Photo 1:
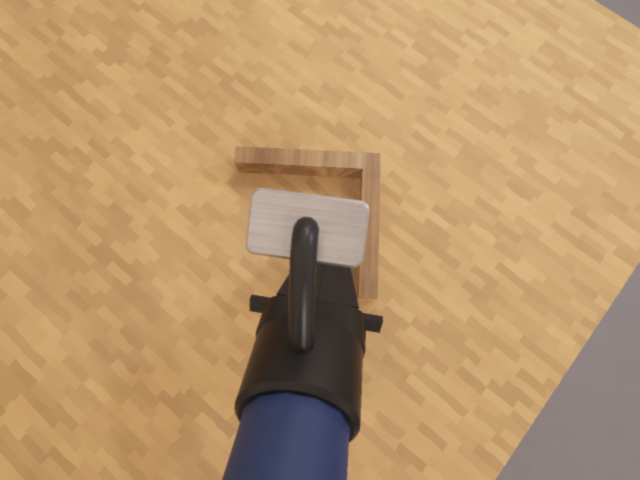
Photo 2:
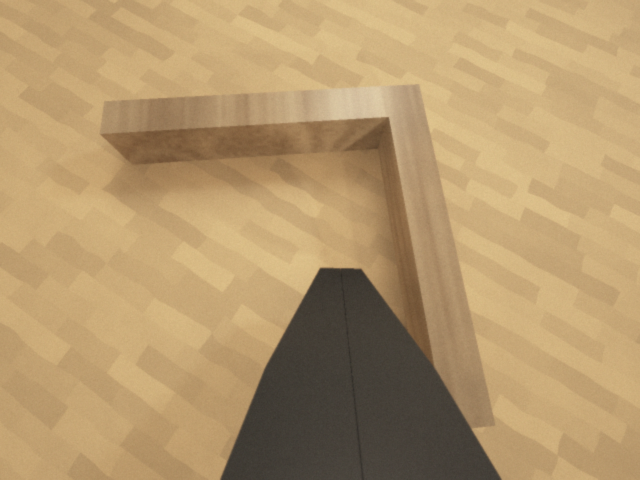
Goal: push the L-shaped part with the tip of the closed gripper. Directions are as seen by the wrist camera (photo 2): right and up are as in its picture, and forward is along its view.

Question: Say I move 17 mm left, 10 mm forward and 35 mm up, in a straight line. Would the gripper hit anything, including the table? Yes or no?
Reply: No

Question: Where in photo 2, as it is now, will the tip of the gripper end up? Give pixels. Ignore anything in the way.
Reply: (296, 194)

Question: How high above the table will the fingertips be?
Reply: 17 mm

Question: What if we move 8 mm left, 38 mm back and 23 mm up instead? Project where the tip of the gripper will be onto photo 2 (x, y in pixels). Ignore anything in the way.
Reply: (316, 216)

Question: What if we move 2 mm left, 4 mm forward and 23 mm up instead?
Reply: (332, 222)

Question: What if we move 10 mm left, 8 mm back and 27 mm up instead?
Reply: (312, 209)
